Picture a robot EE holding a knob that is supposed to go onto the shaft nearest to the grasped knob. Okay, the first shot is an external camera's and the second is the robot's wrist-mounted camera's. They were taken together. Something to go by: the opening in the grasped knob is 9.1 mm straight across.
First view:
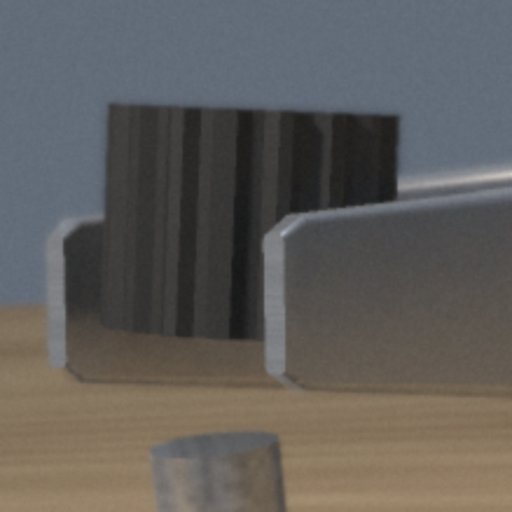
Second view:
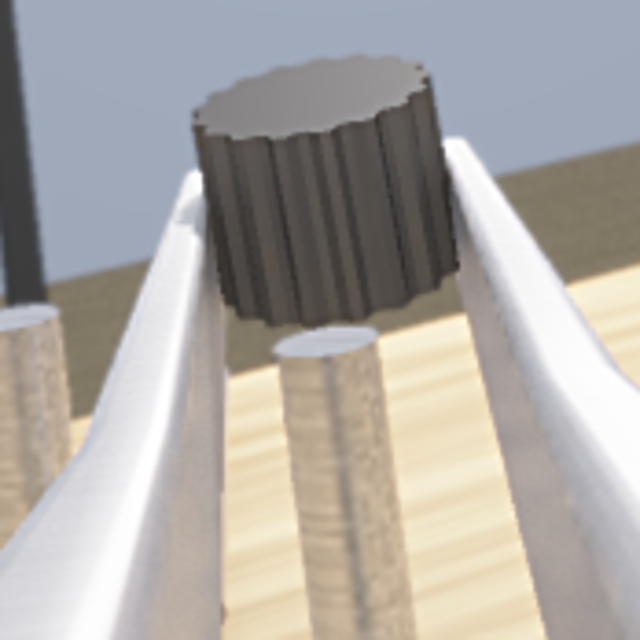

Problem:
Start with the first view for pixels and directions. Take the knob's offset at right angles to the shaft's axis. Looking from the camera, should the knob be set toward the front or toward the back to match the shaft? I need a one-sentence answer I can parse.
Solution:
It should be set toward the front.

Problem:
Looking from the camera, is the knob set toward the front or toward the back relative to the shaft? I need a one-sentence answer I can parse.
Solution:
It is set toward the back.

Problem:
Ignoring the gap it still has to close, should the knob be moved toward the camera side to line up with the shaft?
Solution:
Yes

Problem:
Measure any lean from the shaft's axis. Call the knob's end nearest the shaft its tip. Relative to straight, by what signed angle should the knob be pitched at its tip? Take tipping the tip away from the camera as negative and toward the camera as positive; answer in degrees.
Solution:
-4°

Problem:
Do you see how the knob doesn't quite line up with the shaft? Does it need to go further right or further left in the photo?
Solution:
It needs to go further left.

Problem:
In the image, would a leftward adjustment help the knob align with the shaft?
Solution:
Yes

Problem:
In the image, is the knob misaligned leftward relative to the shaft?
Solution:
No

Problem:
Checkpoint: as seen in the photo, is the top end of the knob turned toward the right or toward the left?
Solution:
right
